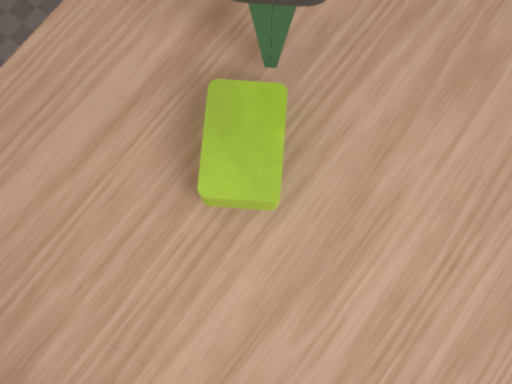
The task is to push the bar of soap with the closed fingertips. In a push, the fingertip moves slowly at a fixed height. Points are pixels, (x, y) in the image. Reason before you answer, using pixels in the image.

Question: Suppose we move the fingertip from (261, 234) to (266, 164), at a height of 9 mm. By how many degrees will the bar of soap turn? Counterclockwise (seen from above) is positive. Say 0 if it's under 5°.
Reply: Center of mass: (243, 144)
Looking along the push, its line passes 15 mm right of the center of mass.
Pushing on the right turns it counterclockwise.
Answer: 15
